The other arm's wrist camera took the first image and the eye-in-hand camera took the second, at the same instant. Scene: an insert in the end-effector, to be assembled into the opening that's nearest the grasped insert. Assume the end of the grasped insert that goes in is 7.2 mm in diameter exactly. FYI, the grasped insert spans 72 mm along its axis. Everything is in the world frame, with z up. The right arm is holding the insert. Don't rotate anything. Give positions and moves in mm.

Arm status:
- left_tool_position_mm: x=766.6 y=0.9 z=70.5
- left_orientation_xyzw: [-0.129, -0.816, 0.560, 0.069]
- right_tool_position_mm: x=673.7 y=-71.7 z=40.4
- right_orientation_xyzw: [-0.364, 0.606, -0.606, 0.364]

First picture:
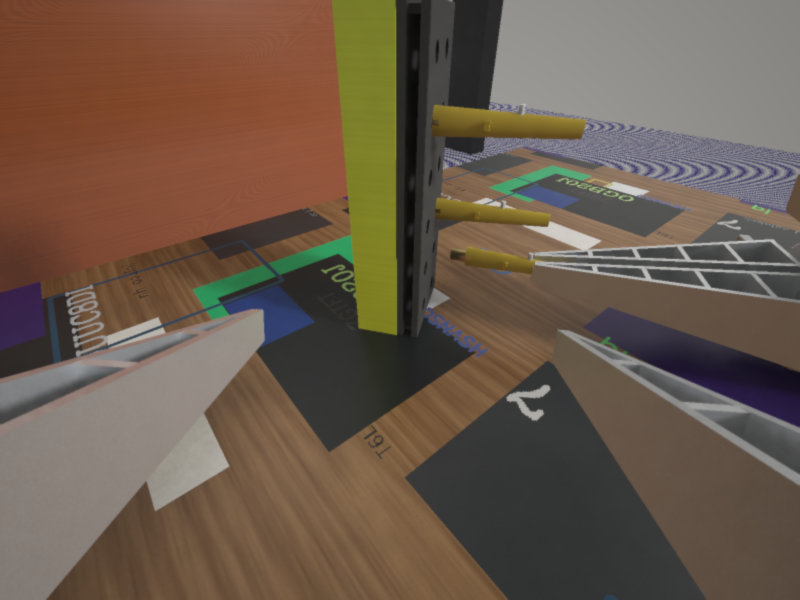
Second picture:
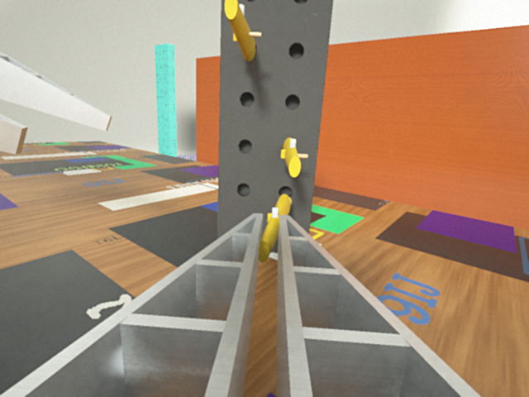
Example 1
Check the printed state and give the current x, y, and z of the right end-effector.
x=673.7 y=-71.7 z=40.4

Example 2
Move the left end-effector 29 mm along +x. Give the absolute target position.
x=795.6 y=0.9 z=70.5

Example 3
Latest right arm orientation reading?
[-0.364, 0.606, -0.606, 0.364]
